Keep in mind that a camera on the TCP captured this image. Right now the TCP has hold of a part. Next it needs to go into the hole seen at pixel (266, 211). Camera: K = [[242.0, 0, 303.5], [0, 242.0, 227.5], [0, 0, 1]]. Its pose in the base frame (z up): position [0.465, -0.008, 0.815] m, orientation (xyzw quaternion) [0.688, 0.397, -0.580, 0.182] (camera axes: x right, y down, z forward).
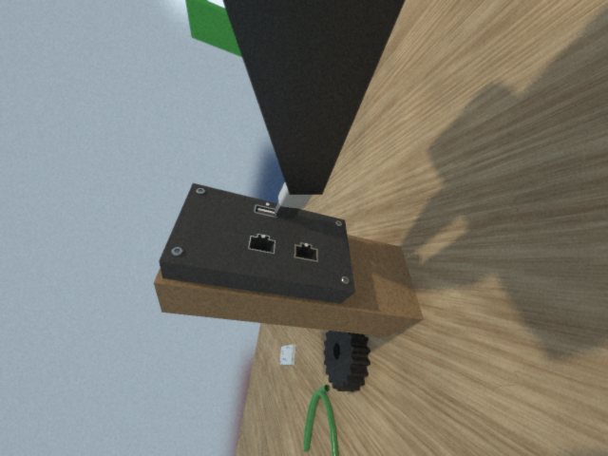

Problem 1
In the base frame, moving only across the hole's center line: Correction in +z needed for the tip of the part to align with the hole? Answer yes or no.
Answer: yes
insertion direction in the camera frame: [-0.34, 0.59, 0.73]
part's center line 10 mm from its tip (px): (290, 204)
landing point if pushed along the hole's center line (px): (284, 215)

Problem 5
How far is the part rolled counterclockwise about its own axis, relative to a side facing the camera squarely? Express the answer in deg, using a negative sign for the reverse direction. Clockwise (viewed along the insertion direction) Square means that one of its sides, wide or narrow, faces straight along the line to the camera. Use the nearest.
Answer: 29

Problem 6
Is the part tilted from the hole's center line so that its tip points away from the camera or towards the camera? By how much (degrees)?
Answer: 4 degrees away

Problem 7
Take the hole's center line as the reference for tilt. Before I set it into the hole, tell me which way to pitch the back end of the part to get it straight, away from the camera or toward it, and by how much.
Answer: Away from the camera by 4°
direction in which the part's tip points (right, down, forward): [-0.37, 0.51, 0.77]
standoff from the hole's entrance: 0 mm

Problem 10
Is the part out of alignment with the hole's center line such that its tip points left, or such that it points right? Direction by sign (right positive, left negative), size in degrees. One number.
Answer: -3

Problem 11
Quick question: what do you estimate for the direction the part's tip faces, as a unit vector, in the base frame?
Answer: [-0.12, -0.99, 0.04]
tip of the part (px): (284, 214)

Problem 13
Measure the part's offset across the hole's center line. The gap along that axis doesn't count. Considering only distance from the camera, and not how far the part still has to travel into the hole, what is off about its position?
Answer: It is too far from the camera

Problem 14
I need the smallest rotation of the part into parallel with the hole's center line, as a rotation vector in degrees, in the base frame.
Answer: [2, 0, 5]

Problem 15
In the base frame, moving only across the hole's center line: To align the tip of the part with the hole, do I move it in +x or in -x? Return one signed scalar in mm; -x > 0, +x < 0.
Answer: 0
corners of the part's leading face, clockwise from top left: (274, 210), (293, 212), (294, 218), (274, 216)

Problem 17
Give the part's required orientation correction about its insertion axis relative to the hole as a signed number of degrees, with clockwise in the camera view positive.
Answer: 11°
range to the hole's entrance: 14.0 cm
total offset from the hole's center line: 10 mm
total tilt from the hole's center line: 6 degrees
